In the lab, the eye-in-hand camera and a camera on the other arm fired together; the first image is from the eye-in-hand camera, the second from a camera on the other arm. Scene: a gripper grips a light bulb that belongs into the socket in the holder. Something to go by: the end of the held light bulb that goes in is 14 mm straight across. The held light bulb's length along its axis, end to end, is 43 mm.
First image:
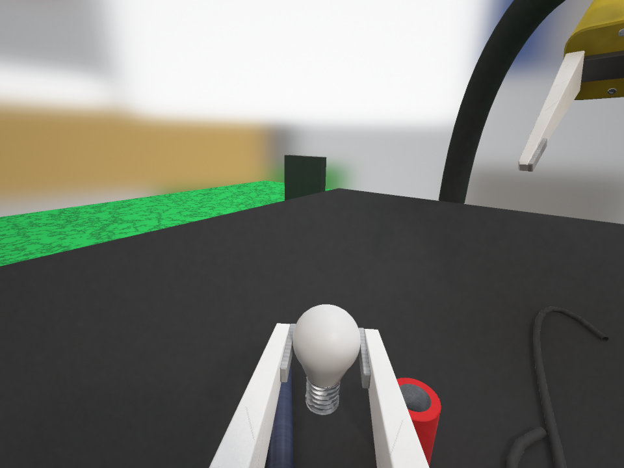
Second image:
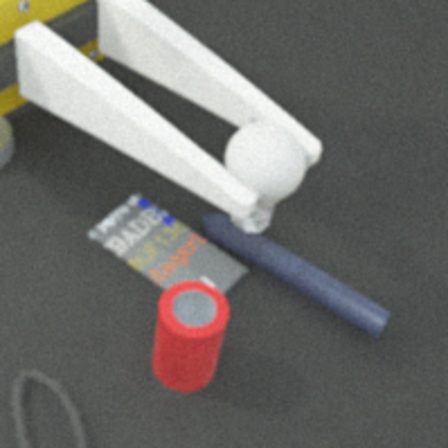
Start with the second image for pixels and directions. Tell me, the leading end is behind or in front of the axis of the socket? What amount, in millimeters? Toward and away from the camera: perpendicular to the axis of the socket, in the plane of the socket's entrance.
behind, 40.1 mm
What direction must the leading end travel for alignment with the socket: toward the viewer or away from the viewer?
toward
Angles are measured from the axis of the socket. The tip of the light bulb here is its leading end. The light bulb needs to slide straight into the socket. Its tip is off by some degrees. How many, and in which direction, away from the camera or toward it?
2.8 degrees, away from the camera.
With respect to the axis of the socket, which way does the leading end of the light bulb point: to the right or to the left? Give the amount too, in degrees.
left, 1.7 deg
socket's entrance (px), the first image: x=413, y=397
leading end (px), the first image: x=321, y=402
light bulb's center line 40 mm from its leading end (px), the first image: x=327, y=316
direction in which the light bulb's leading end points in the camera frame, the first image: [-0.05, 0.96, 0.26]
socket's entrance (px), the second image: x=194, y=308
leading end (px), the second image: x=250, y=218
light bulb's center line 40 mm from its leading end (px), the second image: x=271, y=140
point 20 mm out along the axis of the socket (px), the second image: x=200, y=271
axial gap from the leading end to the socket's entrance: 5.0 mm
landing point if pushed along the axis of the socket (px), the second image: x=248, y=227
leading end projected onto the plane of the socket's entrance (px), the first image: x=321, y=411
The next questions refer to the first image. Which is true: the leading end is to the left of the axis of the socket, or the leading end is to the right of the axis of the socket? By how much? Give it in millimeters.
left, 37.7 mm
